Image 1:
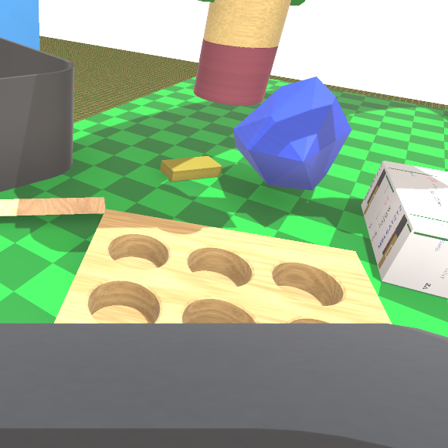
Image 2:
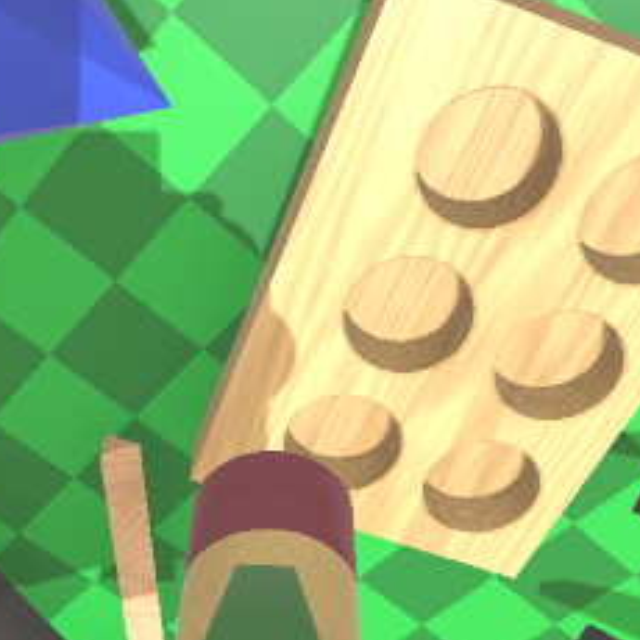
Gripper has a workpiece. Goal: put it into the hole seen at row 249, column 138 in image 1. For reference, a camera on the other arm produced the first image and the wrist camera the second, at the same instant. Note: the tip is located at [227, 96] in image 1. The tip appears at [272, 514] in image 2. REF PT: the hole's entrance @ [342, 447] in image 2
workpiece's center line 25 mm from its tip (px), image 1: [244, 23]
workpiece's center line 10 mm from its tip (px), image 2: [271, 554]
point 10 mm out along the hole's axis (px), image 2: [343, 474]
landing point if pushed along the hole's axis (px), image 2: [278, 324]
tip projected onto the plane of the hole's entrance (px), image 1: [196, 229]
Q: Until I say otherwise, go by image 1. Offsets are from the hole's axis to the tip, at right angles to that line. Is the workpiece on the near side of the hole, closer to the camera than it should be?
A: No
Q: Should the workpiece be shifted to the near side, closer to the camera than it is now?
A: Yes
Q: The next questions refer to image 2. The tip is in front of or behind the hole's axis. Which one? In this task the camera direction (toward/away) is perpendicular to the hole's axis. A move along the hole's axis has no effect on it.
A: in front
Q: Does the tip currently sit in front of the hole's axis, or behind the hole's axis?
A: in front
